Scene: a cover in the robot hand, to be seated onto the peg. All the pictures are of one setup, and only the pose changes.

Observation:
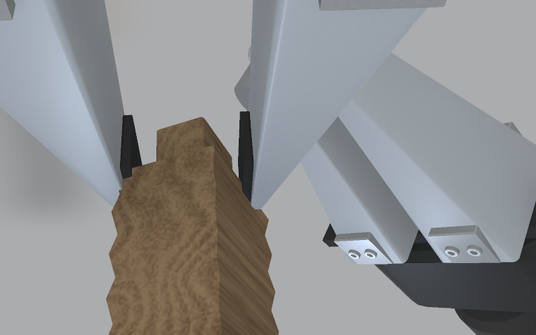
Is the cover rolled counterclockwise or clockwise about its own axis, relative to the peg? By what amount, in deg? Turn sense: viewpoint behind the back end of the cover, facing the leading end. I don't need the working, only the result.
25 degrees clockwise
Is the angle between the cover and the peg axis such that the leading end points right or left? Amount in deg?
27 degrees left
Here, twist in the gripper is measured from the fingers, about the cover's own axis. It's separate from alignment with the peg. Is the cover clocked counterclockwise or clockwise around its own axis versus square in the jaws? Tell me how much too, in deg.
23 degrees counterclockwise
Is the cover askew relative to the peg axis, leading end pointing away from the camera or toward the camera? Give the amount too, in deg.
13 degrees away

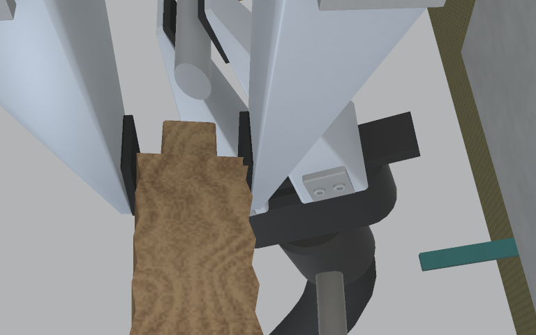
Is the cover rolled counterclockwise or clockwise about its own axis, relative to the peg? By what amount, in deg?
30 degrees clockwise
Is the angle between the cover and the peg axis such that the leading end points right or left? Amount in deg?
2 degrees left
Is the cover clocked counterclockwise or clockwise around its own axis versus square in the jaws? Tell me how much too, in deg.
7 degrees clockwise
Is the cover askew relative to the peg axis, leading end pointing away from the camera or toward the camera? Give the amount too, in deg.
1 degree toward

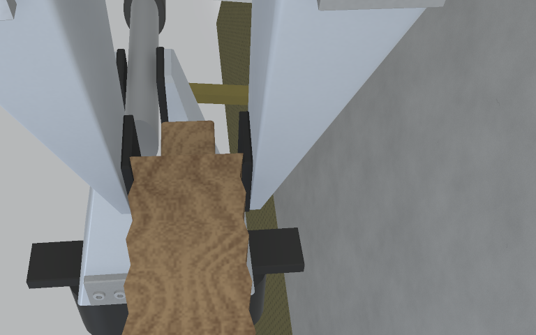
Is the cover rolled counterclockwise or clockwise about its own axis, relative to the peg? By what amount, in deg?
0 degrees
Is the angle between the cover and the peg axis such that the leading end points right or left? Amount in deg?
1 degree right
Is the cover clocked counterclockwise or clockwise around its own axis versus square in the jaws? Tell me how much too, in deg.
0 degrees
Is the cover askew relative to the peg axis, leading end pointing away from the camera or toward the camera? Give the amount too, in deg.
11 degrees toward

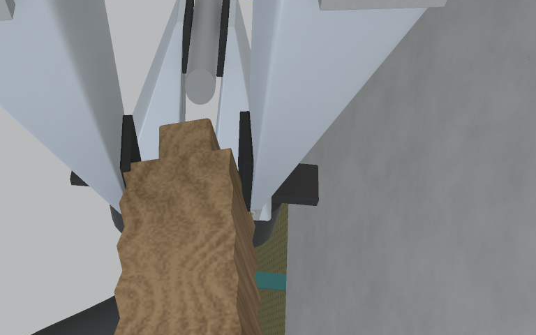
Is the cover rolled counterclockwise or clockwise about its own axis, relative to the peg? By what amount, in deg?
15 degrees counterclockwise
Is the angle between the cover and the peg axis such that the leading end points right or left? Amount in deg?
5 degrees left
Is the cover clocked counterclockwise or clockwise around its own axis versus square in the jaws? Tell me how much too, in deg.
11 degrees counterclockwise
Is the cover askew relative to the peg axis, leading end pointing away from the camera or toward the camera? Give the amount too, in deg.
0 degrees

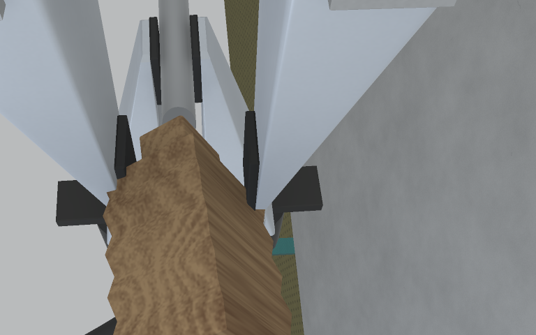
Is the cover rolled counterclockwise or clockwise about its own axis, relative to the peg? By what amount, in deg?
28 degrees counterclockwise
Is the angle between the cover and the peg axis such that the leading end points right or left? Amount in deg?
5 degrees left
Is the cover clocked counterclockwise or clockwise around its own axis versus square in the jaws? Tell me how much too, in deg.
29 degrees counterclockwise
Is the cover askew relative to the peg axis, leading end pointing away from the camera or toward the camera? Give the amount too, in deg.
8 degrees away

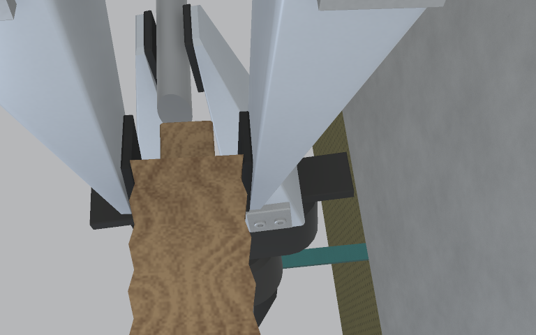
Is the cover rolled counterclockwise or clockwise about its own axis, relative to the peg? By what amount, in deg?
8 degrees clockwise
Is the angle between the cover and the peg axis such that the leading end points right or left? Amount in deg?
0 degrees
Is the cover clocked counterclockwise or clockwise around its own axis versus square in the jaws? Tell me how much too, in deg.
0 degrees
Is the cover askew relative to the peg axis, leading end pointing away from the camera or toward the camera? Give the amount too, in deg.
1 degree toward

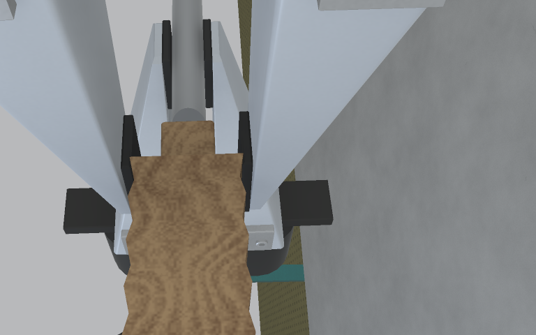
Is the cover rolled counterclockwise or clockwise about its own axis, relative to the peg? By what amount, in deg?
0 degrees
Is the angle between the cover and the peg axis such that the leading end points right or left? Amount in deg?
0 degrees
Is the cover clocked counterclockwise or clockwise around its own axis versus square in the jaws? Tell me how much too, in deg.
0 degrees
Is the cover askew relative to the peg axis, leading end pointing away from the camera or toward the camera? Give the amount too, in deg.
0 degrees
